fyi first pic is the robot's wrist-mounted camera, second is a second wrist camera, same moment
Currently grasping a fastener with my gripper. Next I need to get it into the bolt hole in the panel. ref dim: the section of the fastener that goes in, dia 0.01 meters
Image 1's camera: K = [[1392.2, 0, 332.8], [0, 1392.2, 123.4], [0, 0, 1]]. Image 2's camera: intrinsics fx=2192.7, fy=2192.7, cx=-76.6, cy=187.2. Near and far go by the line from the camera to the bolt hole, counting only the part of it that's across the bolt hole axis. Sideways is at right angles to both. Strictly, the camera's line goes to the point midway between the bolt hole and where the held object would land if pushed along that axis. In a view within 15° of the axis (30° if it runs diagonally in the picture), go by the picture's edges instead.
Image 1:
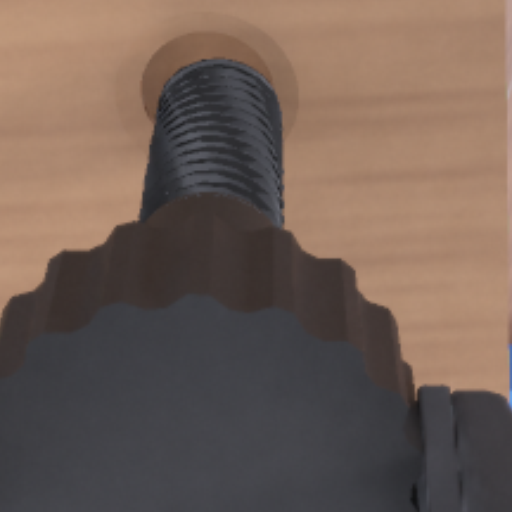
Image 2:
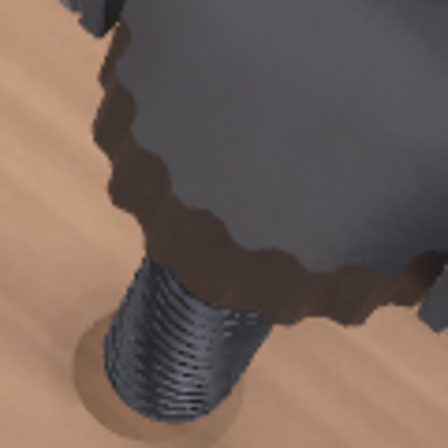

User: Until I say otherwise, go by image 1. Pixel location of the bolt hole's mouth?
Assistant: [207, 97]
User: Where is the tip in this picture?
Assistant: [219, 112]
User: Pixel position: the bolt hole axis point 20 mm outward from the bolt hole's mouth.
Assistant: [185, 226]
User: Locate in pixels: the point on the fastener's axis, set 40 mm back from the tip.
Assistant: [195, 455]
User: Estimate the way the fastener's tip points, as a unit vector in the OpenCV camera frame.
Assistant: [-0.04, -0.46, 0.89]
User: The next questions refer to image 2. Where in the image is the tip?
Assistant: [168, 362]
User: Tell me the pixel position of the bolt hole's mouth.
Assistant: [146, 369]
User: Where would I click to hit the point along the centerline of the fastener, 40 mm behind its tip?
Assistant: [317, 98]
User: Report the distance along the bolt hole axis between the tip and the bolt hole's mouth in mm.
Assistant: 3 mm
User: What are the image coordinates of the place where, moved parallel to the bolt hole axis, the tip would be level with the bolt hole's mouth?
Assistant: [160, 379]
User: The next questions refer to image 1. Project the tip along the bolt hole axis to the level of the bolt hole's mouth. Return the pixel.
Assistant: [222, 95]
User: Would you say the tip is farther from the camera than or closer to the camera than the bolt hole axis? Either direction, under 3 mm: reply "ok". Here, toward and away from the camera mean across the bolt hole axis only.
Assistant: ok
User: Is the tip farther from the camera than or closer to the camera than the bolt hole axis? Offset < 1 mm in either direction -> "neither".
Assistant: neither
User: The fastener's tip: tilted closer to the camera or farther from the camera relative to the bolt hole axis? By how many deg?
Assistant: 0 deg
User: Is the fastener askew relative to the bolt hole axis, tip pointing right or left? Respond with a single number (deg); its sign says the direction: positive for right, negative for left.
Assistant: -2
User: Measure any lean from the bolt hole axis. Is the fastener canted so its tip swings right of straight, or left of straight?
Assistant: Left
